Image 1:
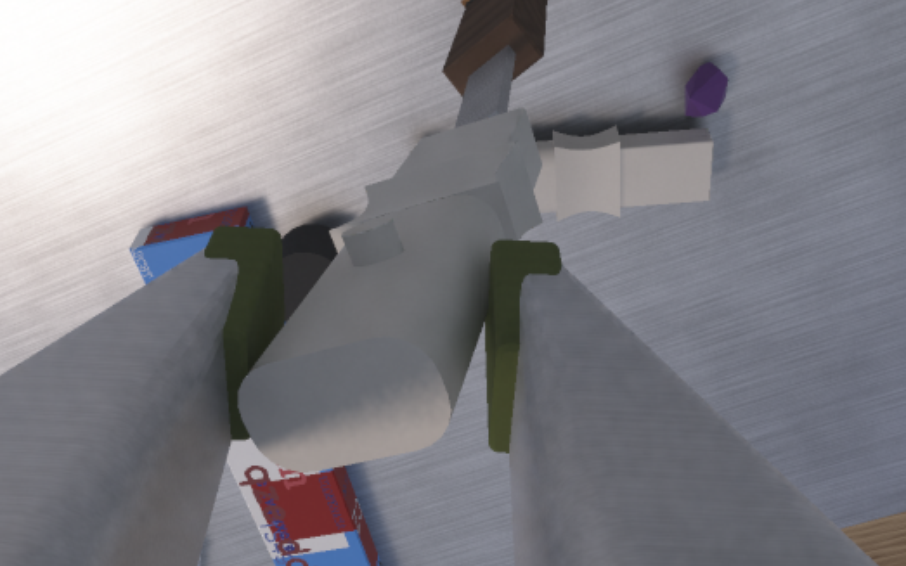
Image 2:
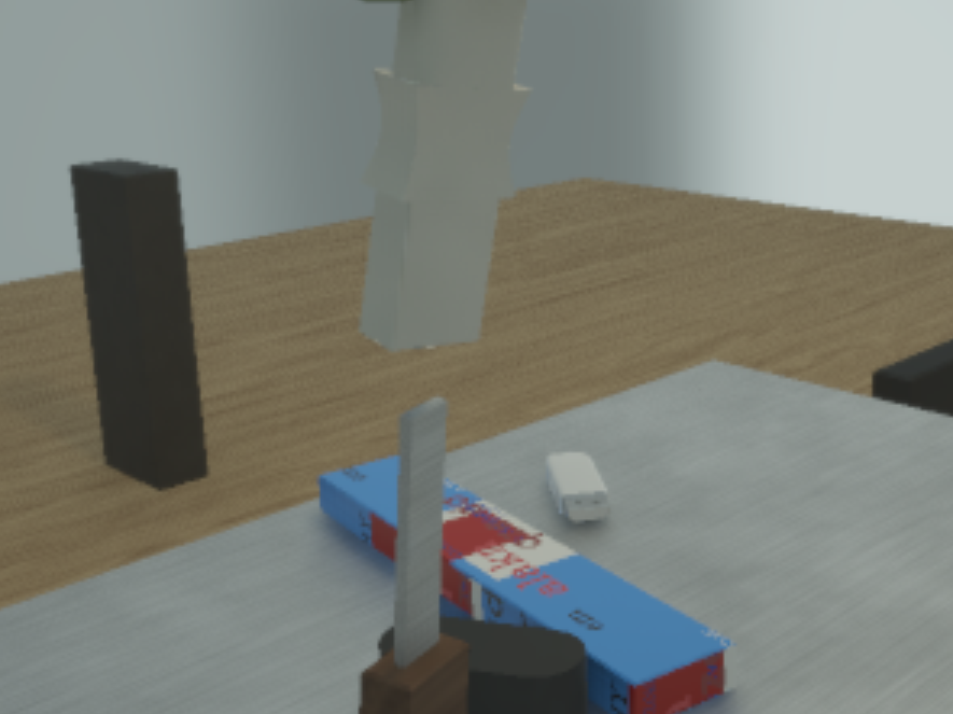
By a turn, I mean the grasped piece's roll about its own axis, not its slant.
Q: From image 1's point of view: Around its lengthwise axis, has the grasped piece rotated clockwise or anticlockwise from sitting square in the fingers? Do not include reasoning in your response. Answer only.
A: Anticlockwise
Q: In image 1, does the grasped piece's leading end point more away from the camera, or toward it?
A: Away
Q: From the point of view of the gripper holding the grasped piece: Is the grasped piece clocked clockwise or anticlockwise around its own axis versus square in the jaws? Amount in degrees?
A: 22° anticlockwise
